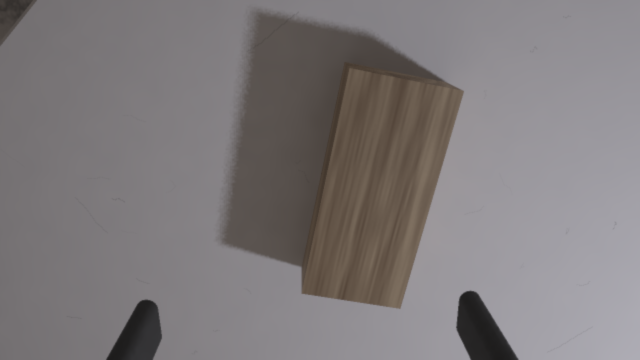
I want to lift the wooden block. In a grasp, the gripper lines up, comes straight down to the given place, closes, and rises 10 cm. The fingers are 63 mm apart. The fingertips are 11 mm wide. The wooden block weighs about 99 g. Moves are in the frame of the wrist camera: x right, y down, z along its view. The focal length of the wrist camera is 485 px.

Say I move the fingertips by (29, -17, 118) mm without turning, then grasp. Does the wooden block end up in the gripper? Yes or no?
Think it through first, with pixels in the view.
Open fingertips: (310, 208) and (447, 205)
Their height above the table: 38 mm
Way in: clear.
Between the pads: nothing. They close 11 mm short of it.
Answer: No
